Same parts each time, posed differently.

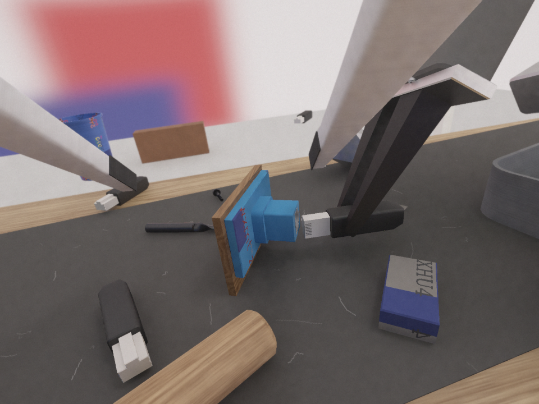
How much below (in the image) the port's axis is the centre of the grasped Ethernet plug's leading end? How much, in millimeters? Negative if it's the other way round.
3.2
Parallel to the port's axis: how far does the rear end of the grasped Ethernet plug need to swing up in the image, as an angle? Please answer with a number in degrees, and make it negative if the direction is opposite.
-11
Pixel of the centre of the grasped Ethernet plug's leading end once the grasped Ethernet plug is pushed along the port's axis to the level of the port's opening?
(297, 226)
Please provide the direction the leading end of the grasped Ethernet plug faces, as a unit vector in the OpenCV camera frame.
[-0.99, 0.14, -0.05]

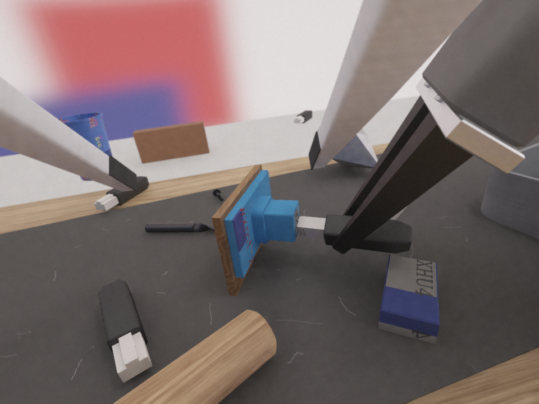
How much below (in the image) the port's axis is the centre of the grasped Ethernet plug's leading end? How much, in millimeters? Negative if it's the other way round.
3.0
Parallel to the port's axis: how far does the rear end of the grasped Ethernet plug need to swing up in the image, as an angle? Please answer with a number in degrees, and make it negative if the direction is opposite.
3
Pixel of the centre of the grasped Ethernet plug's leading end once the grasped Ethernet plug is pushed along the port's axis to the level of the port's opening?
(297, 226)
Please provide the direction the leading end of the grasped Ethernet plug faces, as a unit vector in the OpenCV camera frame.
[-0.94, -0.08, 0.34]

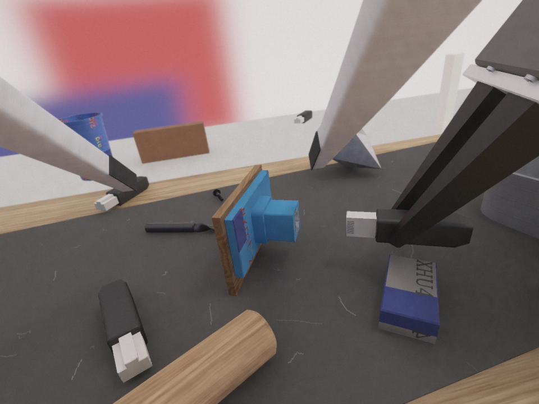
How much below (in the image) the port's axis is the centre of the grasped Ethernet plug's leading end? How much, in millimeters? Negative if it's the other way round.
0.0
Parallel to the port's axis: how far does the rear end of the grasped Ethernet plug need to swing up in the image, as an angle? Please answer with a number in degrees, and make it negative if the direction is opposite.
0
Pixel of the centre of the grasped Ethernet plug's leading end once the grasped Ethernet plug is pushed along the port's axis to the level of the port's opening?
(296, 221)
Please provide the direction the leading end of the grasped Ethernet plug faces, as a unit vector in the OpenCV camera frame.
[-0.96, -0.03, 0.28]

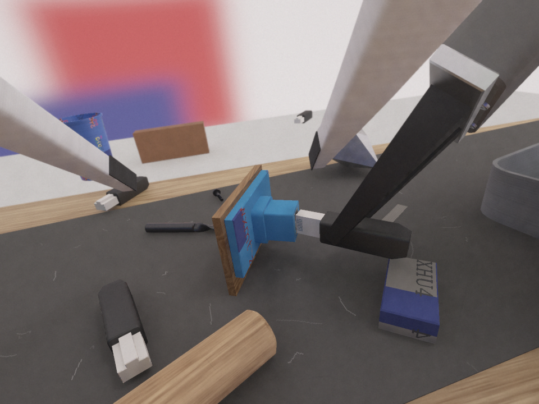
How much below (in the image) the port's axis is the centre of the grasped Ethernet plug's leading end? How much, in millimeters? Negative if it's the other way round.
0.0
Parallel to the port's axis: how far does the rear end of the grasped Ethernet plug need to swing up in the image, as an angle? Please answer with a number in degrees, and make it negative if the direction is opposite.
8
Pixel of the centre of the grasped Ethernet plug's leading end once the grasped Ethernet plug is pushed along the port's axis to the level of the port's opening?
(296, 221)
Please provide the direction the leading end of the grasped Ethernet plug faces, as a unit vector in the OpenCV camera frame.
[-0.87, -0.16, 0.47]

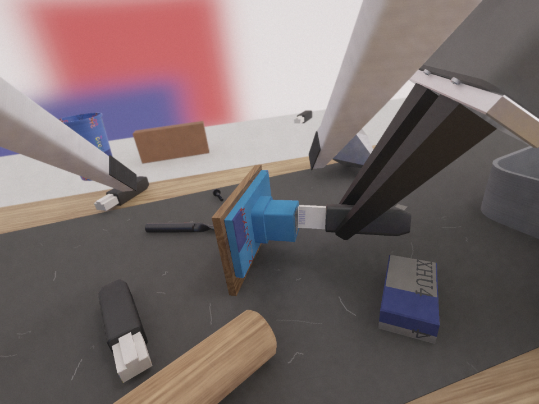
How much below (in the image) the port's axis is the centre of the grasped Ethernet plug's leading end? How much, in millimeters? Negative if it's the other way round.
-2.7
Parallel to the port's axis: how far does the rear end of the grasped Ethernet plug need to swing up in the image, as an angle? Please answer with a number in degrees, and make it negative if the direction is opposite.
0
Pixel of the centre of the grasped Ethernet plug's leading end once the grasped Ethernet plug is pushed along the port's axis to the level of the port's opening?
(295, 216)
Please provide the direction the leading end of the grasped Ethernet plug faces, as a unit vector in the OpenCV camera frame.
[-0.99, -0.04, 0.16]

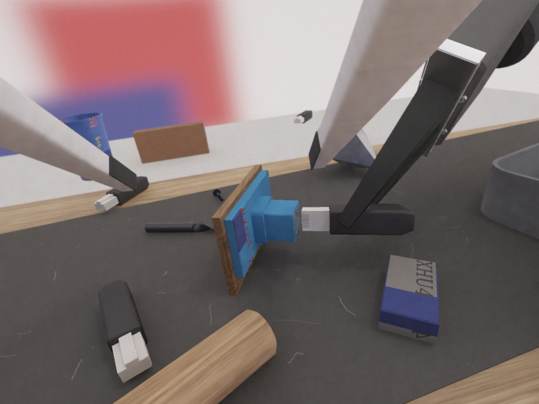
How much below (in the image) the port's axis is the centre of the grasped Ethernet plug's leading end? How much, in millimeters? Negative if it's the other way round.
-1.3
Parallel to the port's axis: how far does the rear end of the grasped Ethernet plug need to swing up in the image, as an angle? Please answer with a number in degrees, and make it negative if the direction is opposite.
-3
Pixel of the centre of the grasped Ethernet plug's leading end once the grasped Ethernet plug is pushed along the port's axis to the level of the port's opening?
(296, 218)
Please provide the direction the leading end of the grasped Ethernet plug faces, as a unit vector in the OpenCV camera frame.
[-0.99, 0.01, 0.17]

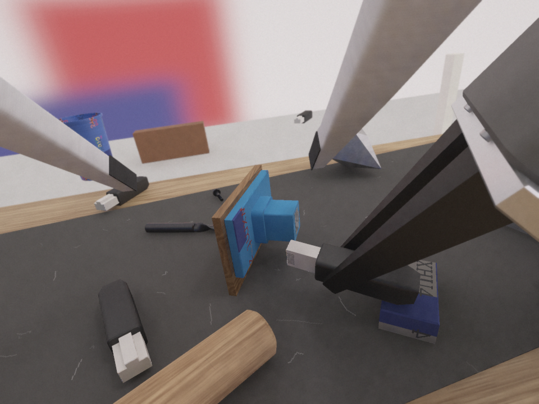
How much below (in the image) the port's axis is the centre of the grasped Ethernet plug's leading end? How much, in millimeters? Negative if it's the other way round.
16.5
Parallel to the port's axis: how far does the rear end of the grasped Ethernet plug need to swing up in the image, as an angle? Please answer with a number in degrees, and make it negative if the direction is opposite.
10
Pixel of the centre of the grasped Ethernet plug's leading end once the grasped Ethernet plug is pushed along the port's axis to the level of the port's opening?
(286, 252)
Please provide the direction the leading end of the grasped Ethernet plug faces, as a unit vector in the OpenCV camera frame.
[-0.91, -0.20, 0.35]

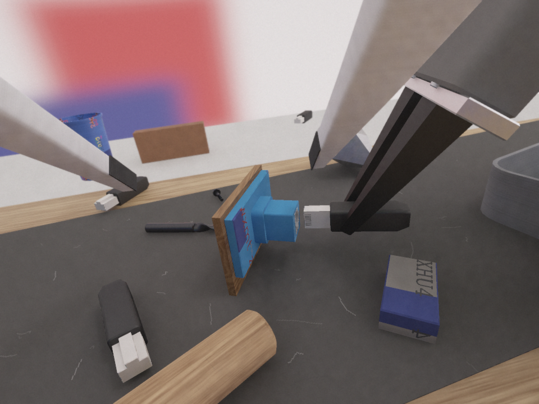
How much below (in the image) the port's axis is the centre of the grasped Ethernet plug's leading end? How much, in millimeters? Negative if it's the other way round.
-2.5
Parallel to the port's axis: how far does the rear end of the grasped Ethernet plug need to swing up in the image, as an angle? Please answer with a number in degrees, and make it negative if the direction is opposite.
-4
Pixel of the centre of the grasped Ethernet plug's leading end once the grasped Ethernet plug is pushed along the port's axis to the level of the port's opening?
(300, 216)
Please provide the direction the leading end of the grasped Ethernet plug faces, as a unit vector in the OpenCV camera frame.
[-0.98, 0.03, 0.21]
